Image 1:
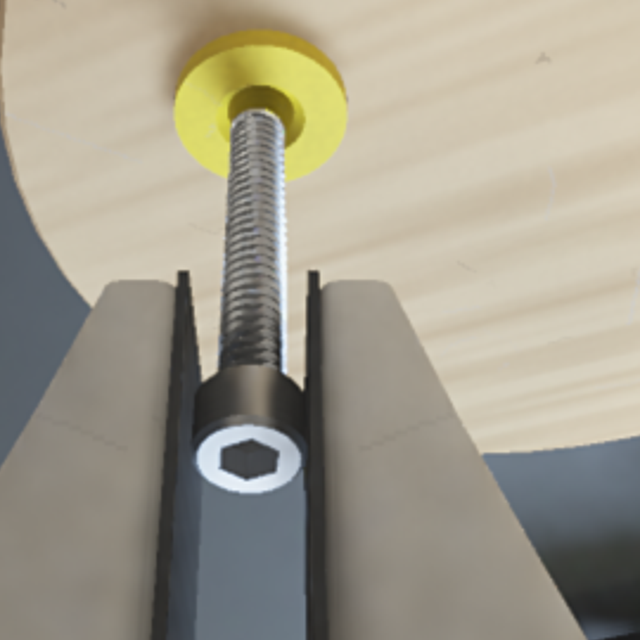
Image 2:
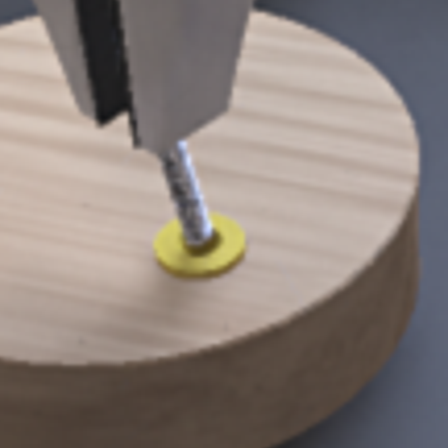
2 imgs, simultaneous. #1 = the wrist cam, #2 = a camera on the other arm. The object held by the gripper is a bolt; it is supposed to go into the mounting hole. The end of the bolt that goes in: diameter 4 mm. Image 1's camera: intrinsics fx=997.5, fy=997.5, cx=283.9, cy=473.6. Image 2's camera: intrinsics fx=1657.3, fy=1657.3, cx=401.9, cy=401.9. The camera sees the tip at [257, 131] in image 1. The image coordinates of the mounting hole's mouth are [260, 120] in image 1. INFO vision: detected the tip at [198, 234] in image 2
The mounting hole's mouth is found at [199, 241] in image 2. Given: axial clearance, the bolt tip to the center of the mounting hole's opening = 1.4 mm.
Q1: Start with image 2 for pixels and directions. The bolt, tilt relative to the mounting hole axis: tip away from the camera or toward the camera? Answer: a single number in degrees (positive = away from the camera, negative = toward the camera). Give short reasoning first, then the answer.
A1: Tip at [198, 234]
10 mm back along its center line: [181, 183]
If it were straight, that would be at [190, 176]
The difference has a component of 4.8 px toward the camera
At about 4.63 px/mm, that's 4.8 / 4.63 = 1.0 mm
Its tail end leans asin(1.0 / 10) = 6° that way, so its tip points away from the camera
Answer: 6
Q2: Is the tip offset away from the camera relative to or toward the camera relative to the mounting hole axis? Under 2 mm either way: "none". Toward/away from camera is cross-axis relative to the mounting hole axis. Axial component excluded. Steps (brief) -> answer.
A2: Image 2: tip at [198, 234], mounting hole at [199, 241]
Image 1: tip at [257, 131], mounting hole at [260, 120]
Let g be the gap along the axis, d the offset away from image 2's camera, and s the offset to the right in image 2
s ≈ 0.0 mm
In image 2 it looks 0.9 mm out along the axis: 0.77 g + 0.64 d = 0.9
In image 1 it looks -0.2 mm across the axis (right is positive): 0.8 d - 0.6 s = -0.2
Solving: g = 1.4 mm, d = -0.2 mm
Answer: none
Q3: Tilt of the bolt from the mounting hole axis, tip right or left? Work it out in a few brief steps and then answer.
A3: Tip at [198, 234]
10 mm back along its center line: [181, 183]
If it were straight, that would be at [190, 176]
The difference has a component of 9.8 px left
At about 7.59 px/mm, that's 9.8 / 7.59 = 1.3 mm
Its tail end leans asin(1.3 / 10) = 7° that way, so its tip points right
Answer: Right
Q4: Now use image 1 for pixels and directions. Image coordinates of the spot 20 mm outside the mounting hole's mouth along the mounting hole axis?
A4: [257, 341]
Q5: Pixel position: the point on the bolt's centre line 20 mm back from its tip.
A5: [252, 320]
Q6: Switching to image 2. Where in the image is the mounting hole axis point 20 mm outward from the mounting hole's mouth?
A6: [183, 122]
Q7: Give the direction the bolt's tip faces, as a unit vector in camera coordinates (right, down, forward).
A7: [0.12, 0.60, 0.79]
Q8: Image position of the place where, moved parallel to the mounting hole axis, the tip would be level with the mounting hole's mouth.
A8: [199, 242]
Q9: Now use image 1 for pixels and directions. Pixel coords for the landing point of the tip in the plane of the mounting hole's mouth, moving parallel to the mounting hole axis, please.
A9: [257, 118]
